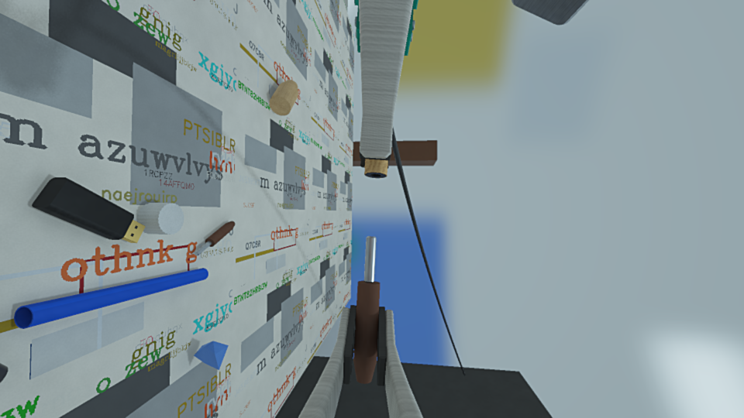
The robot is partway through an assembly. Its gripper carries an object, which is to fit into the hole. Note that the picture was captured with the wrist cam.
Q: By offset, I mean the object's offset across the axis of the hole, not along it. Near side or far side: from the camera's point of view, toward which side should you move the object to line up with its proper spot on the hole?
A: Far side
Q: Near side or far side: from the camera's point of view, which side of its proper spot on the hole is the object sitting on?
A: Near side
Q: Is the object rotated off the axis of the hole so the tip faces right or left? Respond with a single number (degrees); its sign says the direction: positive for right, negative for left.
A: -1
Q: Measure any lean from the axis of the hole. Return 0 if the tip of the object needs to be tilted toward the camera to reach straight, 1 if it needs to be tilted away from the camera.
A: 1
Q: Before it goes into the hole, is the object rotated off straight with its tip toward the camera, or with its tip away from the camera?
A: It's rotated with its tip toward the camera.
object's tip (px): (371, 236)
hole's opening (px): (375, 175)
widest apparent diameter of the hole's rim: 11 px
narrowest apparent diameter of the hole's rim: 3 px
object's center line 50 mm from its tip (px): (364, 368)
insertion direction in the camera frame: [0.07, -0.99, 0.15]
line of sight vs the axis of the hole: 75 degrees
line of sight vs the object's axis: 90 degrees
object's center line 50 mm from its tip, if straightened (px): (361, 371)
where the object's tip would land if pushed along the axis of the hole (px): (375, 170)
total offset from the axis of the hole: 7 mm
